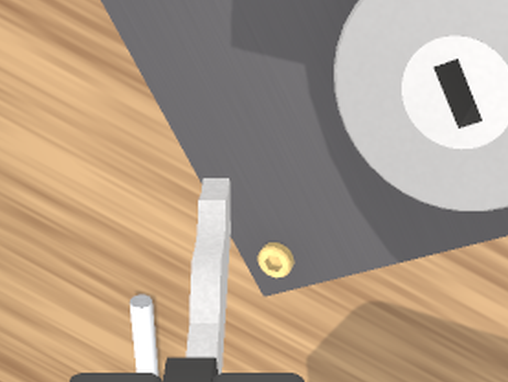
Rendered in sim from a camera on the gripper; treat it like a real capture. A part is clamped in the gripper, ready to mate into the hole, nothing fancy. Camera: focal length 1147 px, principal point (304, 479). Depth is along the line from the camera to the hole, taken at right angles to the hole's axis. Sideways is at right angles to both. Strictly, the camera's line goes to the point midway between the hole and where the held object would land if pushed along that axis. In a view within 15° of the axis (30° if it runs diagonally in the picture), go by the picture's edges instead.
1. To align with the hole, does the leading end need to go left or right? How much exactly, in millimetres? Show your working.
Leading end at (217, 186), hole at (458, 94)
Gap along the axis ≈ 25.7 mm
Pushed straight in, it lands at (303, 79)
Its miss has a component of 134.7 px left
Scale that way ≈ 8.82 px/mm
Offset = 134.7 / 8.82 = 15.3 mm
So: 15.3 mm right
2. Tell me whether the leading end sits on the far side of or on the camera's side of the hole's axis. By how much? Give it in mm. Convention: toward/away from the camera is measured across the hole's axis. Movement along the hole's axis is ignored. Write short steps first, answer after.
Leading end at (217, 186), hole at (458, 94)
Gap along the axis ≈ 25.7 mm
Pushed straight in, it lands at (303, 79)
Its miss has a component of 83.0 px away from the camera
Scale that way ≈ 7.91 px/mm
Offset = 83.0 / 7.91 = 10.5 mm
So: 10.5 mm to the far side
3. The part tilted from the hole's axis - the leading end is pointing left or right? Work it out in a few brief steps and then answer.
Leading end at (217, 186)
20 mm back along its center line: (206, 323)
If it were straight, that would be at (129, 294)
The difference has a component of 79.8 px right
At about 11.18 px/mm, that's 79.8 / 11.18 = 7.1 mm
Its back end leans asin(7.1 / 20) = 21° that way, so its leading end points left
So: left
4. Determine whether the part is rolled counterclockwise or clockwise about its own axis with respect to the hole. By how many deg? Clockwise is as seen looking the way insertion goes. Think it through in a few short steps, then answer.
Across its leading end, its midline runs from (203, 186) to (230, 186)
Matched to the hole, that would run from (206, 191) to (228, 181)
So it's rolled about 29° clockwise
So: 29° clockwise
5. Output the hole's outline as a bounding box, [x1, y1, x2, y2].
[433, 58, 482, 128]
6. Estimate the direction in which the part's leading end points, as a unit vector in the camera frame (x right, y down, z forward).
[0.00, -0.78, 0.62]
